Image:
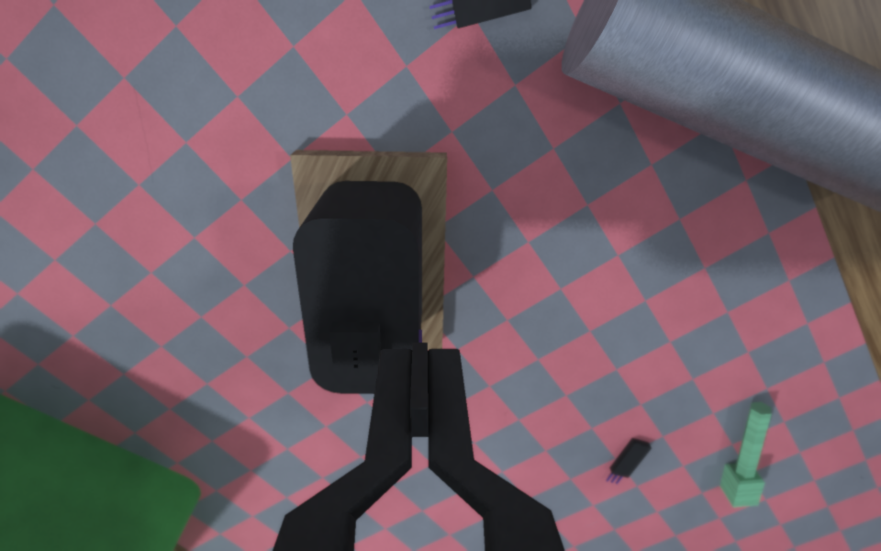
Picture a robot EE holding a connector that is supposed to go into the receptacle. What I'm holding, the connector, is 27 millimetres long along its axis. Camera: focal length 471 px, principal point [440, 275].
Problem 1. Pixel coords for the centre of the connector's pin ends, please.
[420, 339]

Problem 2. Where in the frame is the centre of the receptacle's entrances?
[355, 359]

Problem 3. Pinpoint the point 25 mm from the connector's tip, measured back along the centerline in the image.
[419, 414]

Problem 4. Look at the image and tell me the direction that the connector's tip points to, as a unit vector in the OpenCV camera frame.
[-0.03, -0.51, 0.86]

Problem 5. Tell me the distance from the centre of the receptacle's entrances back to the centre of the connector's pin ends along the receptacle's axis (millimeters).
9.0 mm

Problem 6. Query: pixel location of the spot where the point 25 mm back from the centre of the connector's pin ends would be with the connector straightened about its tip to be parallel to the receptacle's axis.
[417, 410]

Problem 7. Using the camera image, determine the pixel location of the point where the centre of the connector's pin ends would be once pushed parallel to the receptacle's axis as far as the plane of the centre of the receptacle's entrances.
[421, 319]

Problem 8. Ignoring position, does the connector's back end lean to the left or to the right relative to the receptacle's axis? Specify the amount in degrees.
Right, 1.5°

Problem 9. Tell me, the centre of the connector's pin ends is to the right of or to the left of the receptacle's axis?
Right

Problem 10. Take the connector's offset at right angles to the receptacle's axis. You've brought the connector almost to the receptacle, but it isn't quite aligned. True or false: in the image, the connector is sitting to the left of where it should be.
False

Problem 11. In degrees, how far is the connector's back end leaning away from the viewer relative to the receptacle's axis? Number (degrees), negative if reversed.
2.7

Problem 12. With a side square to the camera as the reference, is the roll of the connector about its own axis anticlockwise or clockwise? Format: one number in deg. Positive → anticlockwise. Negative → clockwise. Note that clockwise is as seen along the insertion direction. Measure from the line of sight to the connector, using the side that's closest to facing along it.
1.4

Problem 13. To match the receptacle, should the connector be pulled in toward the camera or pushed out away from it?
Pushed out
